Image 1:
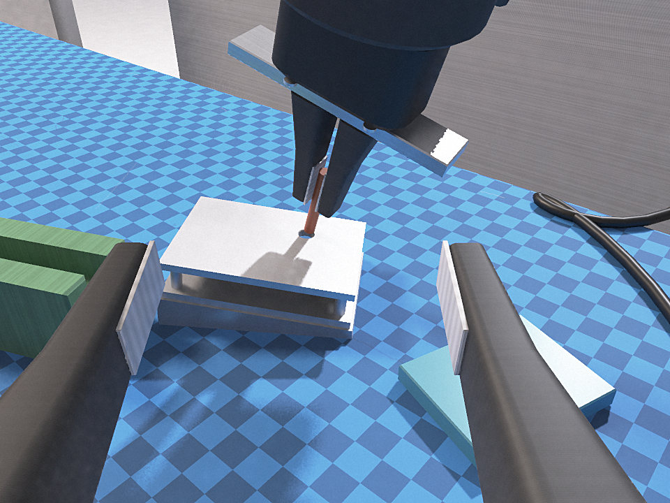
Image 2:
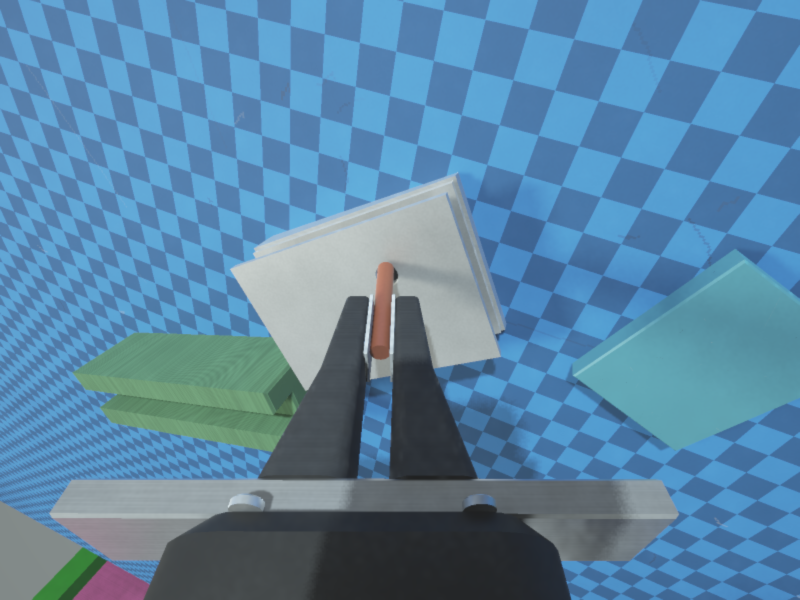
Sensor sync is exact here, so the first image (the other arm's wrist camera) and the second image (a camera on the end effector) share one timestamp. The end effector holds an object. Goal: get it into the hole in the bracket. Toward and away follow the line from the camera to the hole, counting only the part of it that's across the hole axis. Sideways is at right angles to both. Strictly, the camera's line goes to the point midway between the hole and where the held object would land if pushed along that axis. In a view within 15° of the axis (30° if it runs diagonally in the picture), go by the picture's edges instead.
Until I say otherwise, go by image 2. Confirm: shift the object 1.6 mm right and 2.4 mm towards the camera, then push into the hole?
Not yet. That move goes the wrong way. Swing the object's back end 16° left and 2° towards the camera, pivoting on its tip. Move the object 1.6 mm right and 2.4 mm away from the camera. Then slide it straight in.
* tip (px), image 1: (309, 229)
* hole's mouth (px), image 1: (306, 233)
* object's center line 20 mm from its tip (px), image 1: (317, 199)
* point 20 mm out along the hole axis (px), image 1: (310, 196)
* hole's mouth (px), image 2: (387, 275)
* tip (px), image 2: (385, 268)
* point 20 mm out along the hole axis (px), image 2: (368, 306)
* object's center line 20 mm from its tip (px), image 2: (383, 309)
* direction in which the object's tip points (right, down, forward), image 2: [0.00, -0.64, 0.77]
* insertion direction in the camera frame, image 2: [0.22, -0.49, 0.84]
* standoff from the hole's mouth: 0.9 mm
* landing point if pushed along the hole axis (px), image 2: (386, 267)
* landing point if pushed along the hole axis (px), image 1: (309, 231)
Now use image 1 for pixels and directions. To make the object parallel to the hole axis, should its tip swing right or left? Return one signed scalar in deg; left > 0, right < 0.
-6
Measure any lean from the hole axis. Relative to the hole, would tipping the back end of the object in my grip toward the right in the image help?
No
